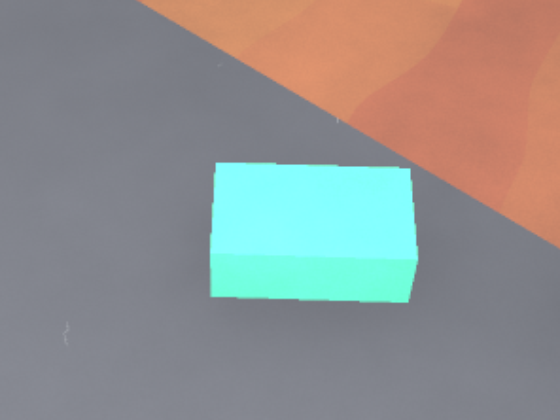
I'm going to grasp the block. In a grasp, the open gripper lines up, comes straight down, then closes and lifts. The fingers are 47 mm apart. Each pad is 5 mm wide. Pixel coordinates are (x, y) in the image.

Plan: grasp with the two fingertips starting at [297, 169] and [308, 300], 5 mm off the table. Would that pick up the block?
Yes.
